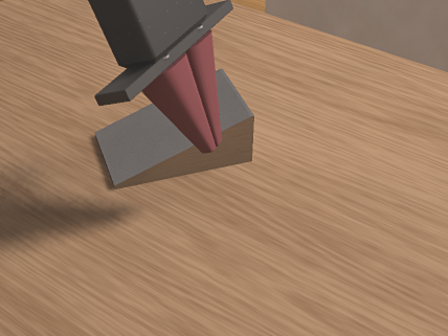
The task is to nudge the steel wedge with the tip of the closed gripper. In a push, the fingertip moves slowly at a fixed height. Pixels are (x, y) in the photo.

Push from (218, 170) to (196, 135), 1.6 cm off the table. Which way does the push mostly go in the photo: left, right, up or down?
up

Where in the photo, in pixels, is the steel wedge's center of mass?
(189, 129)

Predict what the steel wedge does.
It slides along with almost no turn.
